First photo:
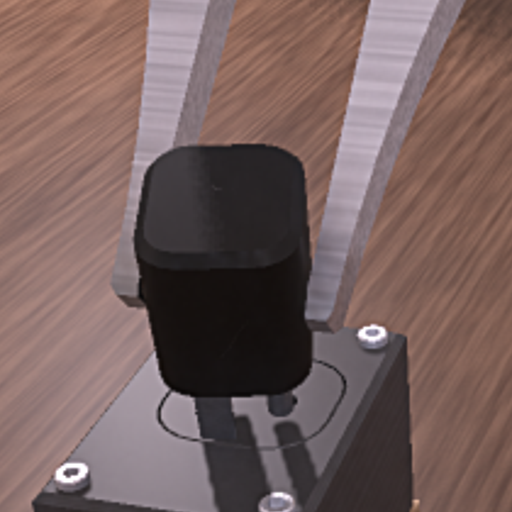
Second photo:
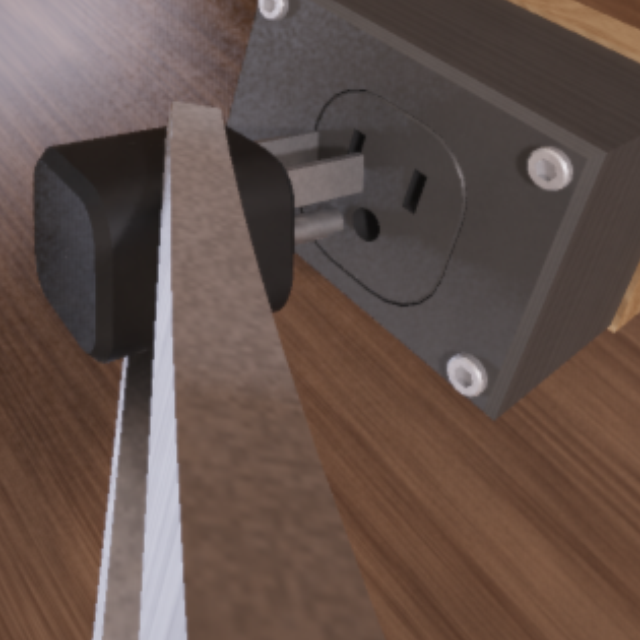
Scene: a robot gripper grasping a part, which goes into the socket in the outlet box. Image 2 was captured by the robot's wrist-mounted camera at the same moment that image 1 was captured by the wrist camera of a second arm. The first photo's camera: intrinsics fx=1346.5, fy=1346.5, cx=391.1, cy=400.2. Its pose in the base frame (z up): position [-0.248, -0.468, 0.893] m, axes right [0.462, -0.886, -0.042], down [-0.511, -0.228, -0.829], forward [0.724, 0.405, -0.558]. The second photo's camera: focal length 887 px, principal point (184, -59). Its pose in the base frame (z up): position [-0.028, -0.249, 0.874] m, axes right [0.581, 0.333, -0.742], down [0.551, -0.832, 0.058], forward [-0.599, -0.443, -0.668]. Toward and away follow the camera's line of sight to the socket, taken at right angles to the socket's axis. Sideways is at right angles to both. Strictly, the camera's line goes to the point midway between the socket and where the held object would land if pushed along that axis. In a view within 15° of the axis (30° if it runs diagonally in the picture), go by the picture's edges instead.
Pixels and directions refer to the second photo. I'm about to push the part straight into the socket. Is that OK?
Not yet. Tilt the part's tail end 7 degrees toward the bottom of the picture and 13 degrees nearer to the camera, pivoting on its tip. Turn it 16 degrees clockwise, as seen from its tail end. Move the part 0.0036 m toward the bottom of the picture and 0.0055 m nearer to the camera. Then guide it straight in.
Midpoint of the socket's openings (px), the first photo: (252, 397)
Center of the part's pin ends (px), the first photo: (249, 409)
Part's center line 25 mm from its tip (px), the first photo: (236, 312)
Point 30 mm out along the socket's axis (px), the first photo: (235, 256)
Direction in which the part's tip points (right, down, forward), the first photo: [0.01, 0.67, 0.75]
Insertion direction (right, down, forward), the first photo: [0.04, 0.83, 0.56]
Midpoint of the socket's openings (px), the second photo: (375, 196)
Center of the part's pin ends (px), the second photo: (337, 187)
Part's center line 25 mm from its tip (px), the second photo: (212, 216)
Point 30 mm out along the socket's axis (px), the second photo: (253, 247)
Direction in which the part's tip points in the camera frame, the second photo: [0.88, -0.06, 0.46]
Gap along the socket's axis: 0.0017 m
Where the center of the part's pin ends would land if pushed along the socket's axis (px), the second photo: (344, 184)
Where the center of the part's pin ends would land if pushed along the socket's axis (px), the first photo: (250, 417)
